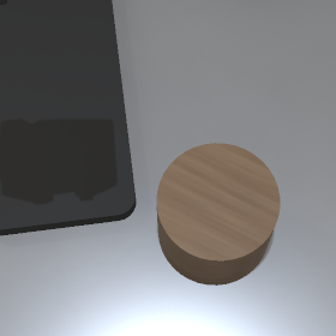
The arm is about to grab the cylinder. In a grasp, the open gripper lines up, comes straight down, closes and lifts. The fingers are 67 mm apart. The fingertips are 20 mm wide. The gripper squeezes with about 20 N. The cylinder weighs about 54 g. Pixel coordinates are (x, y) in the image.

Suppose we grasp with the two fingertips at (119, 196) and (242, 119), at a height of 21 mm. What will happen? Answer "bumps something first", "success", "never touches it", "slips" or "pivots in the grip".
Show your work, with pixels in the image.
Way in: clear.
The fingers overlap it by 22 mm from their tips.
They meet a corner or a slope.
That's too steep for friction to hold.
Answer: slips
